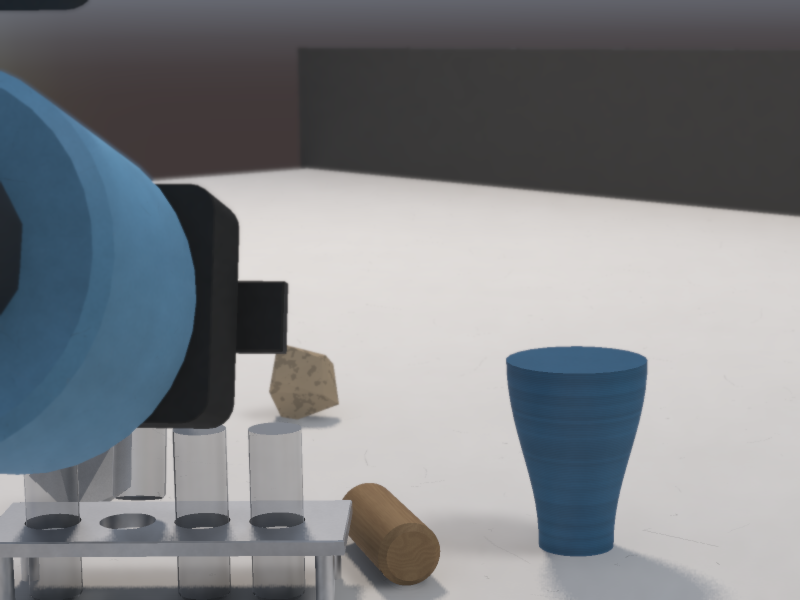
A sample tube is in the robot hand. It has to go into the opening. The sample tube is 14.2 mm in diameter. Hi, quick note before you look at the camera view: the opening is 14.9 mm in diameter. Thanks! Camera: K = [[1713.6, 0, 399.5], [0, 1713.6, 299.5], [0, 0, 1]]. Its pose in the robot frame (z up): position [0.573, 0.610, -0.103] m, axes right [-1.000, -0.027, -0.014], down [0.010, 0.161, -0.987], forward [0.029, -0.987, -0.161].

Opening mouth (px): (127, 521)
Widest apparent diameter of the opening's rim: 56 px
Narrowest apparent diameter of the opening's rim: 16 px
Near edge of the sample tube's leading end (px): (139, 500)
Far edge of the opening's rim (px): (127, 513)
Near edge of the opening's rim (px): (127, 529)
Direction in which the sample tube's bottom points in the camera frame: [-0.01, 1.00, -0.02]
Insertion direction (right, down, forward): [0.01, 0.99, 0.16]
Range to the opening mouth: 46.6 cm
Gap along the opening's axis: 6.4 mm
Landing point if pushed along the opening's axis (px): (140, 521)
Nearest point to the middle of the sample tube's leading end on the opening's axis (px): (126, 497)

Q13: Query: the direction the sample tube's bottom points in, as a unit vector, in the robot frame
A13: [0.02, 0.18, -0.98]

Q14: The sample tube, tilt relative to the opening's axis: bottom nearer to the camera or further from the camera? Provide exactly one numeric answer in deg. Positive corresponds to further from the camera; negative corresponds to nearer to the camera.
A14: -10

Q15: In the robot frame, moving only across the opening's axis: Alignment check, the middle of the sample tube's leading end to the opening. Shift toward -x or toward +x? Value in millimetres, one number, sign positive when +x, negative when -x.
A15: 3.4

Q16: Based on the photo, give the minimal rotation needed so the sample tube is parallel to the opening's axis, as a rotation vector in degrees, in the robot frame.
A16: [-10, 1, 0]
